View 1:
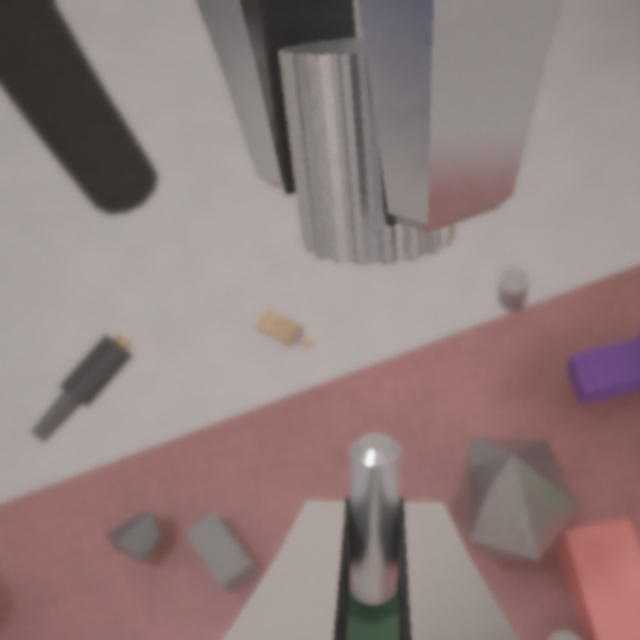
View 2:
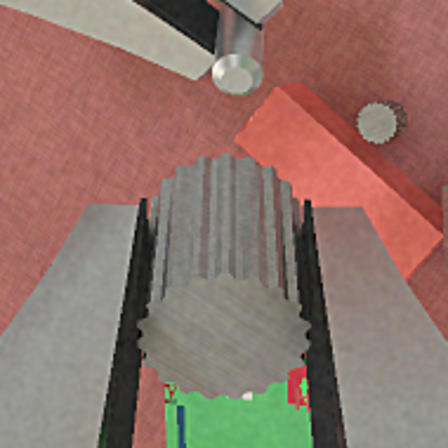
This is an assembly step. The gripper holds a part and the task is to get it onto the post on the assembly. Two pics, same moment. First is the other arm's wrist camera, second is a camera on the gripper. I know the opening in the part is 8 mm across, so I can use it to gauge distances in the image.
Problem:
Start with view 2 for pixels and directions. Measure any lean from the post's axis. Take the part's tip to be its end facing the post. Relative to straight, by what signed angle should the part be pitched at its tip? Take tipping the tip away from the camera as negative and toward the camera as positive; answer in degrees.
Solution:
+3.7°
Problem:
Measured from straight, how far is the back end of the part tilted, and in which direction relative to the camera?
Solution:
3.7°, toward the camera
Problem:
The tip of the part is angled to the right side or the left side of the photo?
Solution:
It is angled to the left side.
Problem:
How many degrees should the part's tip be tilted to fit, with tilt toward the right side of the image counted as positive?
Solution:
2.6°
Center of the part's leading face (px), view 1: (379, 238)
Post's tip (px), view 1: (375, 441)
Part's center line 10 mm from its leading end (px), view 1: (373, 153)
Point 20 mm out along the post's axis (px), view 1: (377, 314)
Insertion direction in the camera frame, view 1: [-0.03, 0.84, 0.54]
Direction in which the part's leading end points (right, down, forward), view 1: [0.05, 0.84, 0.54]
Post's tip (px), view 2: (236, 80)
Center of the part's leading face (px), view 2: (225, 214)
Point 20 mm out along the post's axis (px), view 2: (229, 164)
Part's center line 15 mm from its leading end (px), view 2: (224, 299)
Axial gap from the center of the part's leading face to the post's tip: 30.0 mm
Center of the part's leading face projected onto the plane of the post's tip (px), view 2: (236, 80)
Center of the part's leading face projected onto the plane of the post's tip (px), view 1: (375, 441)
